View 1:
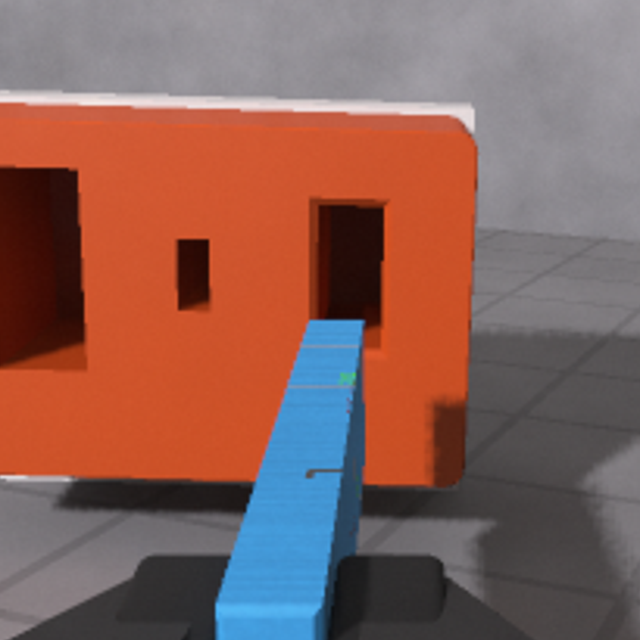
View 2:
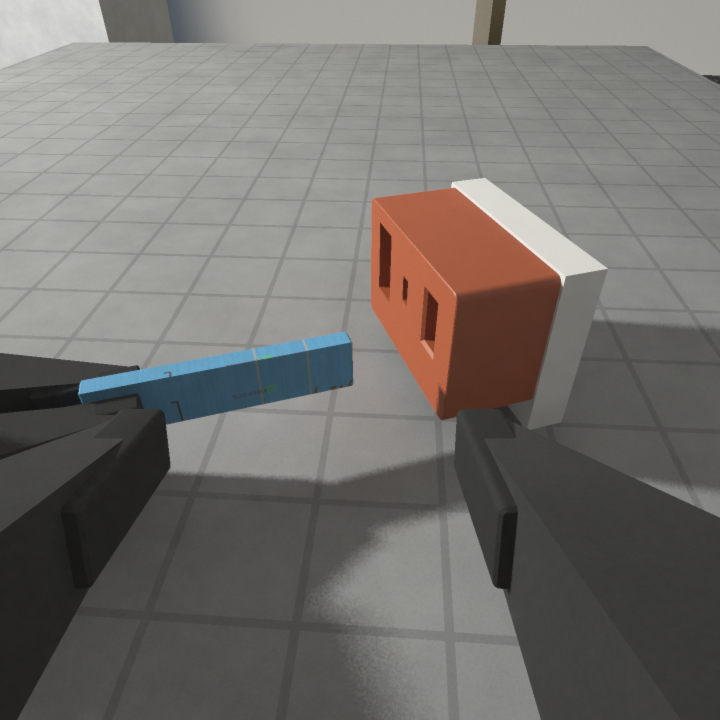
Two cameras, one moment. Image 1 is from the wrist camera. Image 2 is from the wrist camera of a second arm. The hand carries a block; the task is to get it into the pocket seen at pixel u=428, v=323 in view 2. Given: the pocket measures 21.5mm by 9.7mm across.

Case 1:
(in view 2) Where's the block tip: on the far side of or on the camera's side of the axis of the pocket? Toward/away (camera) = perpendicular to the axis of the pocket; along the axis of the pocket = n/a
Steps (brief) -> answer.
Tip at (350, 358), pocket at (428, 323)
Gap along the axis ≈ 28.7 mm
Pushed straight in, it lands at (426, 343)
Its miss has a component of 5.7 px away from the camera
Scale that way ≈ 1.01 px/mm
Offset = 5.7 / 1.01 = 5.6 mm
Final answer: far side
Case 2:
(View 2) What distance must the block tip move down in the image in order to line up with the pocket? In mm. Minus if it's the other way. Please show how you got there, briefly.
Tip at (350, 358), pocket at (428, 323)
Gap along the axis ≈ 28.7 mm
Pushed straight in, it lands at (426, 343)
Its miss has a component of 19.4 px down in the image
Scale that way ≈ 2.82 px/mm
Offset = 19.4 / 2.82 = 6.9 mm
Final answer: -6.9
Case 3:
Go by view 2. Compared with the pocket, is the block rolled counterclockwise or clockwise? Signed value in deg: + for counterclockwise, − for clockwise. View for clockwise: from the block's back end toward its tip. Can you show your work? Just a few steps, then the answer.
Across its tip, its midline runs from (349, 337) to (351, 378)
Matched to the pocket, that would run from (350, 338) to (350, 378)
So it's rolled about 2° counterclockwise
Final answer: 2
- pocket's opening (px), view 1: (349, 279)
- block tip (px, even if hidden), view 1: (337, 390)
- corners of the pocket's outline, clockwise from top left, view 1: (317, 205), (384, 207), (381, 351), (316, 349)
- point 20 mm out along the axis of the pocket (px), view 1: (343, 307)
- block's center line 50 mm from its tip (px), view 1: (310, 535)
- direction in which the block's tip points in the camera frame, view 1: [0.00, -0.30, 0.95]
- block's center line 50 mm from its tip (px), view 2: (204, 387)
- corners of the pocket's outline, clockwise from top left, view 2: (425, 290), (436, 304), (431, 355), (421, 340)
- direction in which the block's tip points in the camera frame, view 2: [0.95, -0.19, 0.23]
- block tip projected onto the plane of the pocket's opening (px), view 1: (347, 338)
